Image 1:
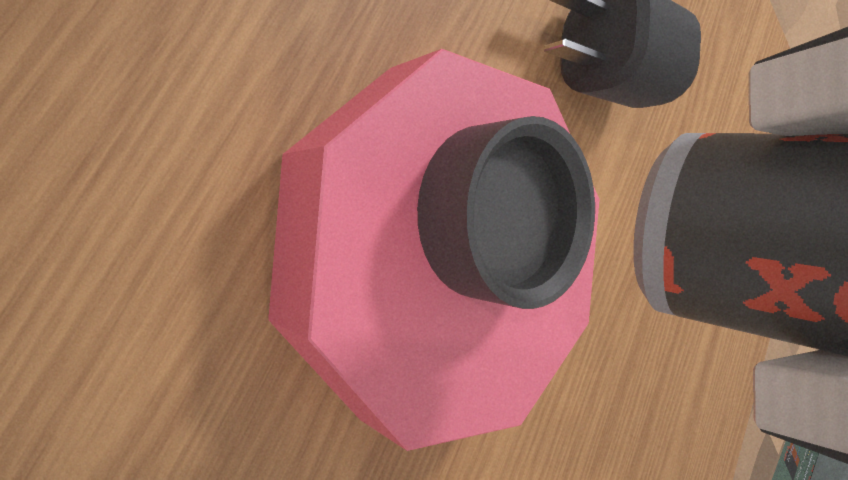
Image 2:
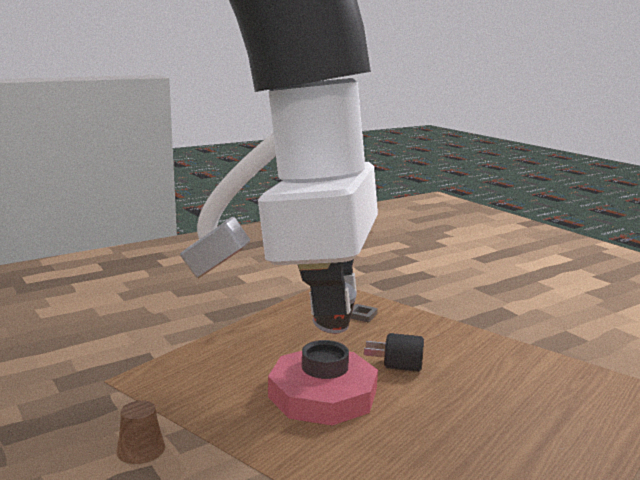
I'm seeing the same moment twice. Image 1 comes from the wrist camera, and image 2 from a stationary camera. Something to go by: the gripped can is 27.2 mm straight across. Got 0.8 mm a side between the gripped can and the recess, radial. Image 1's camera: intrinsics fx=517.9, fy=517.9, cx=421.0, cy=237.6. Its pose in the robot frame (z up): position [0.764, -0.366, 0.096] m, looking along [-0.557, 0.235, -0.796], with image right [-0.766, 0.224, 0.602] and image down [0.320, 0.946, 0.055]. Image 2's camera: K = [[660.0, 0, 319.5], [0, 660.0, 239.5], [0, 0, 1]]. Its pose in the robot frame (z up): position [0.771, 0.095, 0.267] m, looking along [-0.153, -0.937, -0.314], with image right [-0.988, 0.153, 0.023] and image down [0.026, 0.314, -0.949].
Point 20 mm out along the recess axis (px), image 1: (639, 216)
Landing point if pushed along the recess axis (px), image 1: (548, 218)
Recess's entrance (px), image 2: (325, 350)
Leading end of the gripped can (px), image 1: (663, 222)
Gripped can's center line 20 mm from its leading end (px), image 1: (824, 242)
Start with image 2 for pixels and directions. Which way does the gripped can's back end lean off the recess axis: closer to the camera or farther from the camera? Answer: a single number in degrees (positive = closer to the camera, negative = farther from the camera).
6.9
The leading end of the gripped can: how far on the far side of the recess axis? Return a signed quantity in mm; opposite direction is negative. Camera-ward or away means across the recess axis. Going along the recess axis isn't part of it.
-1
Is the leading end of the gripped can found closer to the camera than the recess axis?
Yes
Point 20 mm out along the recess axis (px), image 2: (326, 326)
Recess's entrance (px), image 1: (538, 213)
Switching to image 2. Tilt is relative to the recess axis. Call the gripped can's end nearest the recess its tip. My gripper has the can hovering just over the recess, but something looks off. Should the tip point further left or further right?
Further right.
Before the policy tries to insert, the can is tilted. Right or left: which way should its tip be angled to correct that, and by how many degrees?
Right, 9.5 degrees
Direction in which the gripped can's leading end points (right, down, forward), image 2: [-0.18, 0.89, 0.42]
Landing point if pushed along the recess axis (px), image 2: (329, 351)
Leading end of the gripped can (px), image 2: (330, 324)
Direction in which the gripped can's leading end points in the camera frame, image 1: [-0.73, -0.15, 0.67]
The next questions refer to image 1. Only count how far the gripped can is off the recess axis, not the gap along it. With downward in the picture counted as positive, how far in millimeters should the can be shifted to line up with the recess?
-1 mm
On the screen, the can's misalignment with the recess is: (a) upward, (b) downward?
(b) downward
